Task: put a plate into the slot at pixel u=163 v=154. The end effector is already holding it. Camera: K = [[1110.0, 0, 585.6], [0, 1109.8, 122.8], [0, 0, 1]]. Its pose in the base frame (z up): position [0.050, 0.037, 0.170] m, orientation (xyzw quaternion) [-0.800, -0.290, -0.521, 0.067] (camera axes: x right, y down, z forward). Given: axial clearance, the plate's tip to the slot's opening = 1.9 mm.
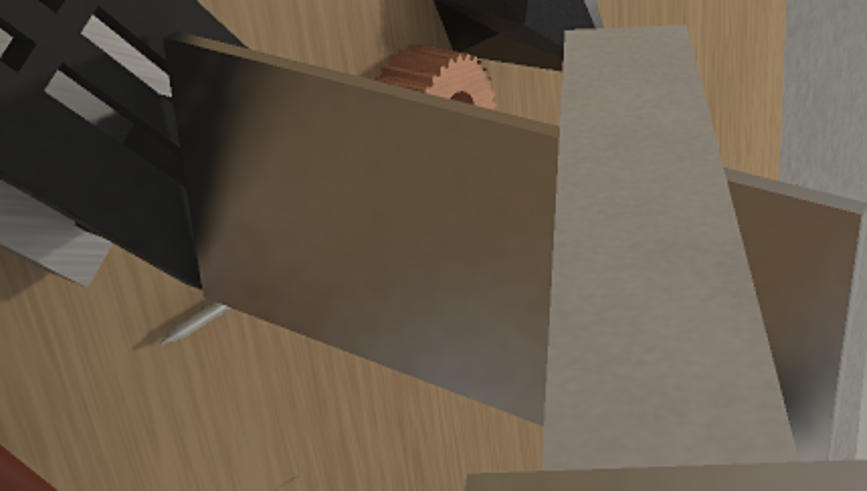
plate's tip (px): [190, 170]
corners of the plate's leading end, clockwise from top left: [161, 36], [175, 30], [215, 288], [202, 297]
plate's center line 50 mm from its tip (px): [484, 264]
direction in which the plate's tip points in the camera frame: [-0.88, -0.22, 0.41]
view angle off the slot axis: 44 degrees
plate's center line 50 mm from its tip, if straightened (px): [478, 257]
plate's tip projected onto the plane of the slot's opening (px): [180, 168]
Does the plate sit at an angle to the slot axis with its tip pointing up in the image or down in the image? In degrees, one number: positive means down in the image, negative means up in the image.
-1
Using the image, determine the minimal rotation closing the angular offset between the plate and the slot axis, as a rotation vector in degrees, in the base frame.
[0, -2, 0]
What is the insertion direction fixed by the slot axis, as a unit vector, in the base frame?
[0.00, 0.00, -1.00]
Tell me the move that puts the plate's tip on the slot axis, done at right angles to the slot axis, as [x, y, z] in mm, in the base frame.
[-4.0, -0.1, 0.0]
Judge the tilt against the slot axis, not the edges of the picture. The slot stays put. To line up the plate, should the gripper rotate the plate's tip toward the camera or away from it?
Rotate the tip 2° away from the camera.
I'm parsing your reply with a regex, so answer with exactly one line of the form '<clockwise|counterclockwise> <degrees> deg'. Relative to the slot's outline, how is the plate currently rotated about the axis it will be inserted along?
clockwise 39 deg
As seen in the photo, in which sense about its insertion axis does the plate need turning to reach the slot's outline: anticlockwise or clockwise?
anticlockwise
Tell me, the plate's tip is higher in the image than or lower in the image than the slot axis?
lower
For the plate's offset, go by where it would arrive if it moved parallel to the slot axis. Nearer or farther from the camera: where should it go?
nearer
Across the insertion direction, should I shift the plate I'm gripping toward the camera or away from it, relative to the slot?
I should shift it toward the camera.
